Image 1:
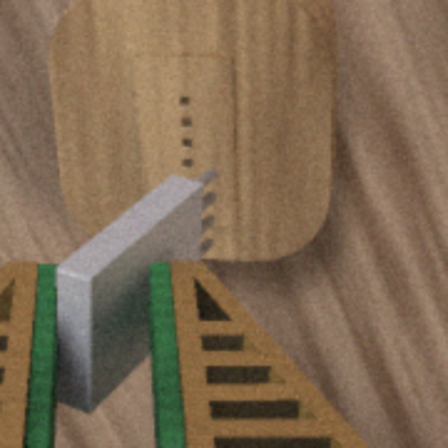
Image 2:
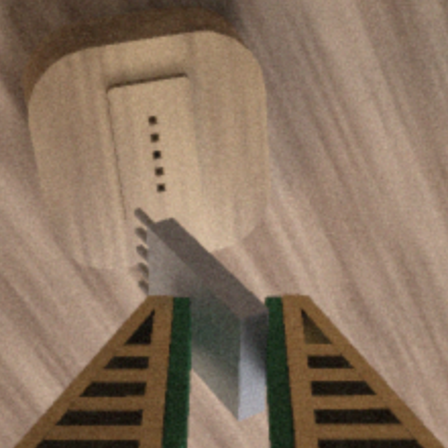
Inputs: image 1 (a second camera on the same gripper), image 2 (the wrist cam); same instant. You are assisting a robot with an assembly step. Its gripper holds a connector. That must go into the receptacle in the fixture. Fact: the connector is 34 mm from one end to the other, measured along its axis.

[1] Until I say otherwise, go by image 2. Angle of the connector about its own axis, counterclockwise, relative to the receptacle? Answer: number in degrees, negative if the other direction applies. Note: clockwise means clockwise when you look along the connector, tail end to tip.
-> -4

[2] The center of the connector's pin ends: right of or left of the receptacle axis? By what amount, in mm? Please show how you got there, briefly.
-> Tip at (139, 248), receptacle at (157, 154)
Gap along the axis ≈ 26.0 mm
Pushed straight in, it lands at (117, 172)
Its miss has a component of 43.6 px left
Scale that way ≈ 5.48 px/mm
Offset = 43.6 / 5.48 = 8.0 mm
Answer: 8.0 mm left

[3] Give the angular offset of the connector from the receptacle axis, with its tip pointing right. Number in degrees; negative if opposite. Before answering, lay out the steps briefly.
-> Tip at (139, 248)
30 mm back along its center line: (238, 351)
If it were straight, that would be at (172, 363)
The difference has a component of 66.5 px right
At about 7.2 px/mm, that's 66.5 / 7.2 = 9.2 mm
Its tail end leans asin(9.2 / 30) = 18° that way, so its tip points left
Answer: -18

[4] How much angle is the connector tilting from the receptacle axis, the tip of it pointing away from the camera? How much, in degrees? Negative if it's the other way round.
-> -6

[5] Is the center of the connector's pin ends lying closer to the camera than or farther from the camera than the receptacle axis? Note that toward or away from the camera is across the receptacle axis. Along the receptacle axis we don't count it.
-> farther

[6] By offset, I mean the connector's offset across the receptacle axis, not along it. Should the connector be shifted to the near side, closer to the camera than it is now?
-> Yes

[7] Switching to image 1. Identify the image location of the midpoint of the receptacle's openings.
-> (186, 143)

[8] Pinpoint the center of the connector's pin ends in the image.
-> (211, 219)

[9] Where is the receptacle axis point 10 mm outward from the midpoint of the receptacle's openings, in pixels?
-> (175, 174)

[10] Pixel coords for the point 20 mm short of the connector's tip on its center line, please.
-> (135, 287)

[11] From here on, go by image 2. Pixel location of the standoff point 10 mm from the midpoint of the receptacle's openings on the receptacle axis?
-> (166, 180)

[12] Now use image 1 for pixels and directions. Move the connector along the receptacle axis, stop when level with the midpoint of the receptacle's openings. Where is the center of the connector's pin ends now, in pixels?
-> (236, 132)

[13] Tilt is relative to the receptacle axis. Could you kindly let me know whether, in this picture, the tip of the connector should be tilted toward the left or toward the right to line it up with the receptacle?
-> The tip should be tilted toward the left.

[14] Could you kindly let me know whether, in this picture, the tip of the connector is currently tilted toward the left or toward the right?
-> The tip is tilted toward the right.

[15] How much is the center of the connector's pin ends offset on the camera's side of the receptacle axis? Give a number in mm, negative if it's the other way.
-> 4.5
